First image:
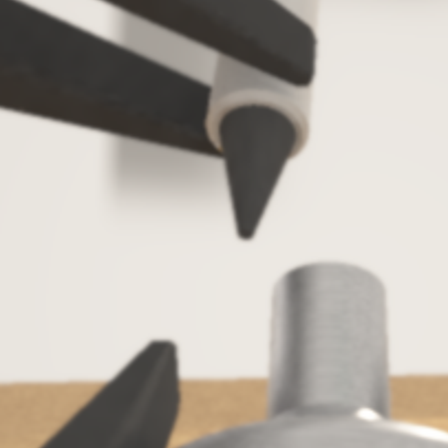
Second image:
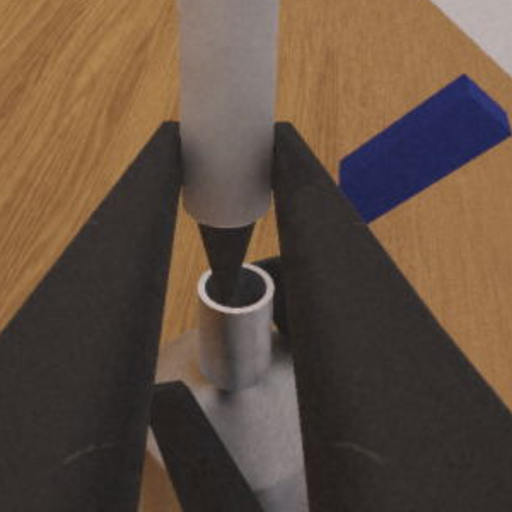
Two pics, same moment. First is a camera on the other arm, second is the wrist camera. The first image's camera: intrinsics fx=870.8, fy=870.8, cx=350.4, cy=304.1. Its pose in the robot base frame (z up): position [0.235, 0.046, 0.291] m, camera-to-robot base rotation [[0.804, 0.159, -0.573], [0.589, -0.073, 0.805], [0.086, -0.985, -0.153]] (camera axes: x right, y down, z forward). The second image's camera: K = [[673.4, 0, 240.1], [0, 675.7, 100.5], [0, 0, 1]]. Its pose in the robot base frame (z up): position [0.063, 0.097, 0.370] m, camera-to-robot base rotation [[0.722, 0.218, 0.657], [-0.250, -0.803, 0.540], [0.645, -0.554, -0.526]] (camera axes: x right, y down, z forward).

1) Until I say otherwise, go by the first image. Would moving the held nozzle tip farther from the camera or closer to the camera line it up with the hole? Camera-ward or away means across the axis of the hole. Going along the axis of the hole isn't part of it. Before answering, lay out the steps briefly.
The first image: tip at (245, 235), hole at (329, 295)
The second image: tip at (225, 298), hole at (235, 286)
Let g be the gap along the axis, d the offset away from the first image's camera, and s the offset to the right in the first image
s ≈ -11.9 mm
In the first image it looks 8.4 mm out along the axis: 0.82 g - 0.57 d - 0.03 s = 8.4
In the second image it looks -1.9 mm across the axis (right is positive): -0.91 d + 0.41 s = -1.9
Solving: g = 7.5 mm, d = -3.3 mm
Final answer: farther
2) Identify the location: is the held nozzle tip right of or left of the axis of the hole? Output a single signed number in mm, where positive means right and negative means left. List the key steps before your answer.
Tip at (245, 235), hole at (329, 295)
Gap along the axis ≈ 7.3 mm
Pushed straight in, it lands at (242, 278)
Its miss has a component of 87.5 px left
Scale that way ≈ 7.34 px/mm
Offset = 87.5 / 7.34 = 11.9 mm
Final answer: -11.9
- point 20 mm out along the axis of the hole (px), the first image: (329, 186)
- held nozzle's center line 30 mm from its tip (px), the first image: (263, 89)
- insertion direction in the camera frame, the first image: [0.01, 0.83, -0.56]
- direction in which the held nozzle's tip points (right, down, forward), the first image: [-0.02, 0.82, -0.57]
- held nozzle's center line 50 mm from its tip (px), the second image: (228, 42)
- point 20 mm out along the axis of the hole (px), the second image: (236, 205)
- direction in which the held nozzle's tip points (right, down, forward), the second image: [-0.02, 0.93, 0.38]
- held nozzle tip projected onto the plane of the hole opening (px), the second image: (225, 328)
